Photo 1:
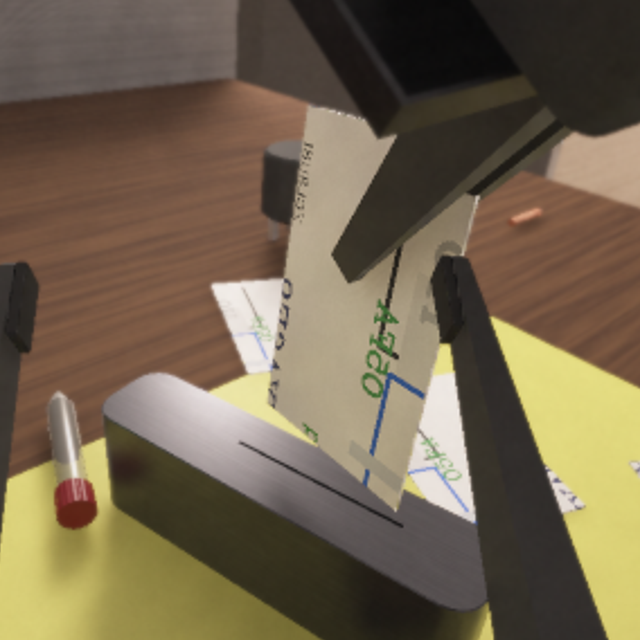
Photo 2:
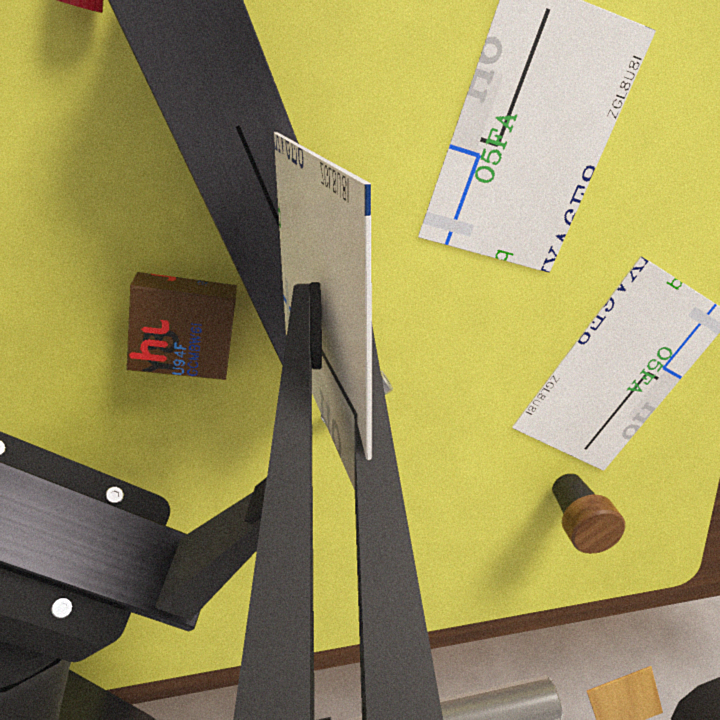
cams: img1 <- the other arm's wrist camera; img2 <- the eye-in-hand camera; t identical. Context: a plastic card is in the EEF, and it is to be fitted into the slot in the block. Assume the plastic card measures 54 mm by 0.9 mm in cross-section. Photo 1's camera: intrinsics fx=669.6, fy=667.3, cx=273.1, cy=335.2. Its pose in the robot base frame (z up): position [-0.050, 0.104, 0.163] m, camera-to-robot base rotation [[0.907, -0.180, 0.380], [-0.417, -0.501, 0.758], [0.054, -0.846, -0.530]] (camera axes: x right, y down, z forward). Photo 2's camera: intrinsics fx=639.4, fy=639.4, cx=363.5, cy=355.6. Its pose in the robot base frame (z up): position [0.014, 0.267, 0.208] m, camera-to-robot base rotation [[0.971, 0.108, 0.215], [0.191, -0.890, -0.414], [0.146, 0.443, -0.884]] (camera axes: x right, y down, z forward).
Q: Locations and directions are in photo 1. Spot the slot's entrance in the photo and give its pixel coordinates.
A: [315, 481]

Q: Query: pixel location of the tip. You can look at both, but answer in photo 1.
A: [325, 451]

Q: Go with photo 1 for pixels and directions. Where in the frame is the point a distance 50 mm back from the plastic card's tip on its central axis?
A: [358, 280]

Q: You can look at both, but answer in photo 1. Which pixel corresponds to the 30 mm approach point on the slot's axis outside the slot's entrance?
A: [325, 396]

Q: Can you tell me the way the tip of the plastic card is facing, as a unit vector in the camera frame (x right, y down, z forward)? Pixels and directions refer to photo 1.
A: [-0.12, 0.89, 0.43]

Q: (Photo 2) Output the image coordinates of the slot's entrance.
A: [277, 220]

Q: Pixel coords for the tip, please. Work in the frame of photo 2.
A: [281, 239]

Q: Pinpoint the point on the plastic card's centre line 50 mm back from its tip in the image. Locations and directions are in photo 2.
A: [319, 296]

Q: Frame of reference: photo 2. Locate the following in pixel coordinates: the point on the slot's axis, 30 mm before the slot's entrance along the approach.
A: [281, 252]

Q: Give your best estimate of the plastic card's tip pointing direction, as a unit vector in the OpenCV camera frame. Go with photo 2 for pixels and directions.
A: [-0.26, -0.39, 0.88]

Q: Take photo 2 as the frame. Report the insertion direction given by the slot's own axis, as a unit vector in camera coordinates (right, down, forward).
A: [-0.15, -0.44, 0.88]

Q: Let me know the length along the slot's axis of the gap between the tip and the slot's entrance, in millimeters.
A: 12.3 mm

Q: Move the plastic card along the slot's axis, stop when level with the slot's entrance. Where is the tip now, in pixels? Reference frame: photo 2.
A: [280, 227]

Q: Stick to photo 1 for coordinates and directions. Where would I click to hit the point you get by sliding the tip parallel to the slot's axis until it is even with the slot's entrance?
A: [321, 484]

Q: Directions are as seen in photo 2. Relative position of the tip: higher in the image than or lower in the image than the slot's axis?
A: lower

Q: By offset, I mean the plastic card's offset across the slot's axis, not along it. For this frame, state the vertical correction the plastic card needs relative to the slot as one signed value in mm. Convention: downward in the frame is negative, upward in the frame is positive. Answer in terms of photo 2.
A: +1.8 mm

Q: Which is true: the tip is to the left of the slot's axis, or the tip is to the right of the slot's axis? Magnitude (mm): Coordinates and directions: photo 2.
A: right, 0.6 mm

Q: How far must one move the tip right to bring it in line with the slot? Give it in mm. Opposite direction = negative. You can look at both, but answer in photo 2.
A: -0.6

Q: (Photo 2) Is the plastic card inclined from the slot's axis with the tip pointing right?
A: no

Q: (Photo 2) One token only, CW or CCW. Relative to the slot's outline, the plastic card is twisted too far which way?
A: CW

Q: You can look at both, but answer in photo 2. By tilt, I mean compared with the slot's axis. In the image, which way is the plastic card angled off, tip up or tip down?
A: Tip down

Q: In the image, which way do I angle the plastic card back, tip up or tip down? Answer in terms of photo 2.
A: Tip up
